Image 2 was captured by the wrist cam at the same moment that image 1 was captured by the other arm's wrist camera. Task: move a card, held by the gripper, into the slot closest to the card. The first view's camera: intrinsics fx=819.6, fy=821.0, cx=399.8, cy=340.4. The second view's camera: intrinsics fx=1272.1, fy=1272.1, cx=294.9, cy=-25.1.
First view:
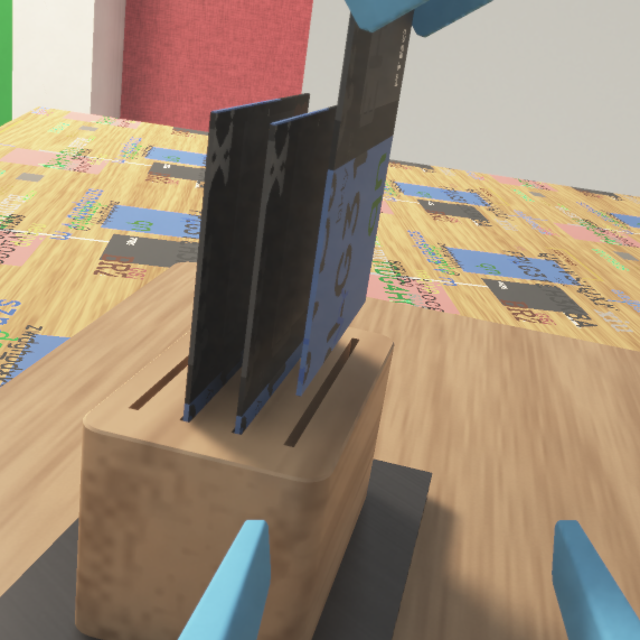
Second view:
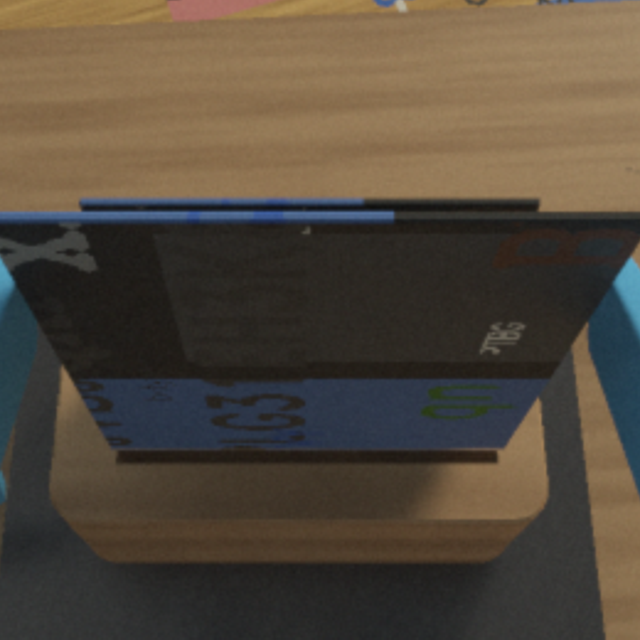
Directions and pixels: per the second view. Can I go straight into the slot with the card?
Yes. It's lined up and straight, so push it straight in.
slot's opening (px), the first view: [327, 383]
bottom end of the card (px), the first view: [336, 341]
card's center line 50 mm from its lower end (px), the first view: [377, 76]
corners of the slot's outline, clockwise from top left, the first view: [351, 338], [359, 340], [294, 446], [284, 443]
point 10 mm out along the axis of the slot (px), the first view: [334, 337]
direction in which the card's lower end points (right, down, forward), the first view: [-0.17, 0.92, 0.36]
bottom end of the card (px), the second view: [307, 445]
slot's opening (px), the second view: [307, 456]
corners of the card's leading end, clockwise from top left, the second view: [121, 442], [493, 442], [494, 449], [121, 449]
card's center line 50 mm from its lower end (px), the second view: [311, 343]
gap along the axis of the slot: 9.2 mm
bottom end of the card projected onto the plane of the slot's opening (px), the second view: [307, 459]
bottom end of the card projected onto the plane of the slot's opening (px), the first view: [329, 384]

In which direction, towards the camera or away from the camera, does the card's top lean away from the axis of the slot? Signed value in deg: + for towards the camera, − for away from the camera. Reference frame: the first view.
0

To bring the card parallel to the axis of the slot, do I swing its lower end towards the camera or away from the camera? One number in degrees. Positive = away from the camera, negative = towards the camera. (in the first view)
0
